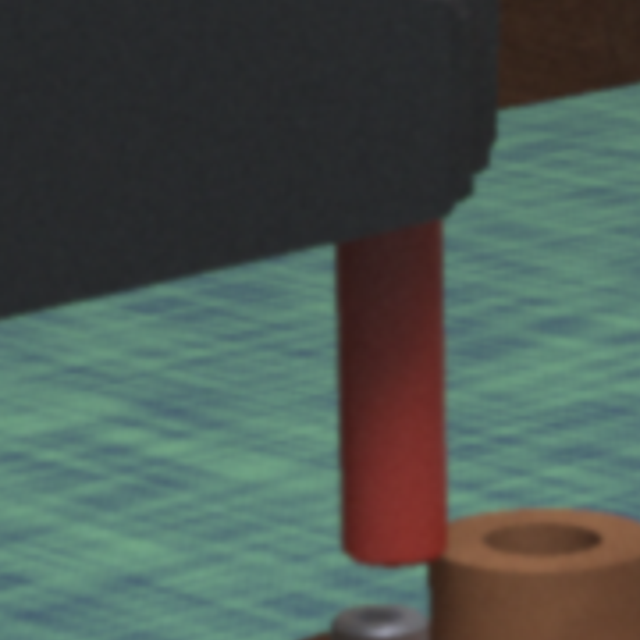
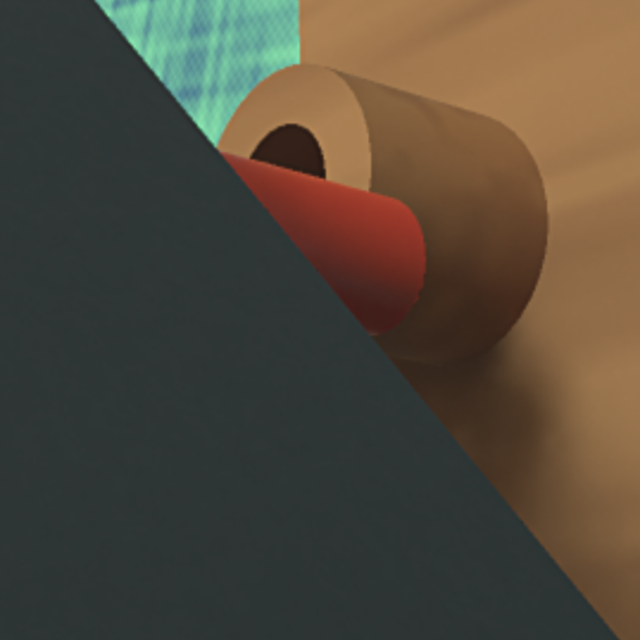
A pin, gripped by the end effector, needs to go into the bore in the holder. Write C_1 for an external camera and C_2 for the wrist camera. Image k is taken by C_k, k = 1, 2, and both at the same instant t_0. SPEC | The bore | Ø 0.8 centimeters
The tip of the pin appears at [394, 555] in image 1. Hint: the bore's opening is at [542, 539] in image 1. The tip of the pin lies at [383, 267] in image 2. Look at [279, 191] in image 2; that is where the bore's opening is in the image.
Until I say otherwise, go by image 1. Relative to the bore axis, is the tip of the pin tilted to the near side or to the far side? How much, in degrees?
0°

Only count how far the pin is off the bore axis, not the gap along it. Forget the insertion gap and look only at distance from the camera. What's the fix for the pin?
Move it away from the camera.

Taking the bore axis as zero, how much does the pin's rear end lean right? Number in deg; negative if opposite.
0

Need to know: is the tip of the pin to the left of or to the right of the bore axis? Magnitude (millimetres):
Left, 9.7 mm

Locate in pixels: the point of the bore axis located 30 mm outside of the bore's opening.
[538, 89]

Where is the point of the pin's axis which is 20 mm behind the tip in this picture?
[388, 254]

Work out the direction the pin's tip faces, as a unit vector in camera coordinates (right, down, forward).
[0.03, 0.97, 0.26]

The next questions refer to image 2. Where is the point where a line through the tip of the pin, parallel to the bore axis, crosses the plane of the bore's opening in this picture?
[386, 268]

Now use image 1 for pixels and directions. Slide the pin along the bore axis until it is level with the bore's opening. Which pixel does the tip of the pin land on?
[394, 557]
